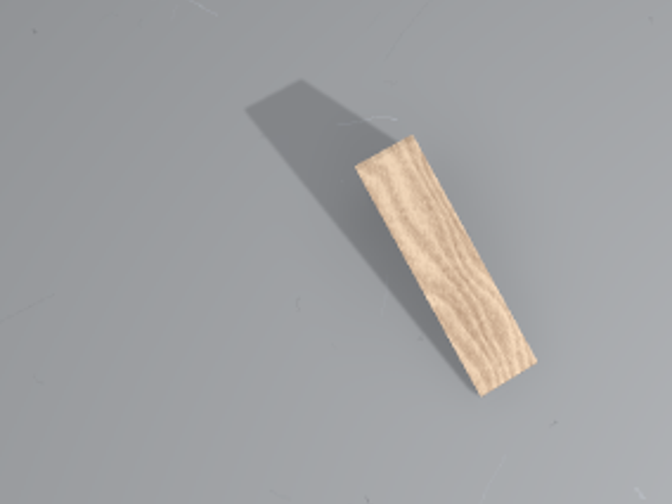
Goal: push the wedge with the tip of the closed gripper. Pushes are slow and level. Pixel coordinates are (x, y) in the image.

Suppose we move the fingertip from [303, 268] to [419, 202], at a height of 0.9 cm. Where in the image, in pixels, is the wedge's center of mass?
[431, 238]

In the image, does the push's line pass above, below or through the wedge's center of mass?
Above it

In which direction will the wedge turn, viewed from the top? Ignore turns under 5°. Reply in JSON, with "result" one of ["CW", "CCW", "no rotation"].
{"result": "CW"}
